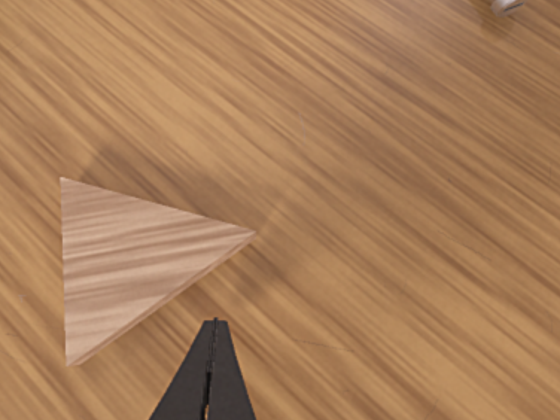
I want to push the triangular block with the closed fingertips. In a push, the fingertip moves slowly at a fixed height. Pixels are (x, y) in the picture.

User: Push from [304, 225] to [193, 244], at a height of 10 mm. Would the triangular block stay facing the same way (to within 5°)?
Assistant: Yes.
